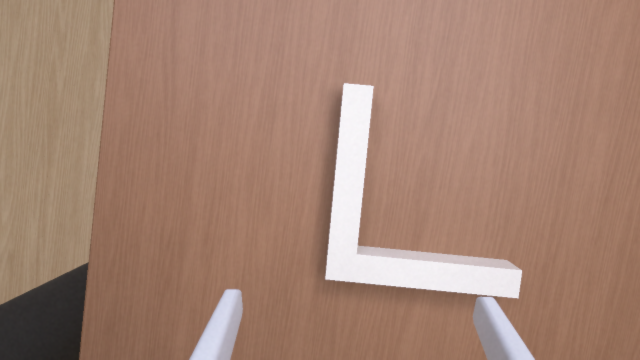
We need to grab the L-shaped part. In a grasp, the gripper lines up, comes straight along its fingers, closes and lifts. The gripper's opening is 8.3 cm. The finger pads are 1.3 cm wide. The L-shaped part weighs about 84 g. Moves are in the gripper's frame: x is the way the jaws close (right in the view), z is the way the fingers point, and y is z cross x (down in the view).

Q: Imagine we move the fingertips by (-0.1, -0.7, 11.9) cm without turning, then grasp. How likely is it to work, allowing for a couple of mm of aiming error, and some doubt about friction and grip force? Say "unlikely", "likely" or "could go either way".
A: could go either way

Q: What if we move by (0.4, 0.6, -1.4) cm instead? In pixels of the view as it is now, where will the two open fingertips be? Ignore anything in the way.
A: (246, 344) and (496, 352)

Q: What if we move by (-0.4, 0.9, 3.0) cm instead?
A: (249, 269) and (441, 275)
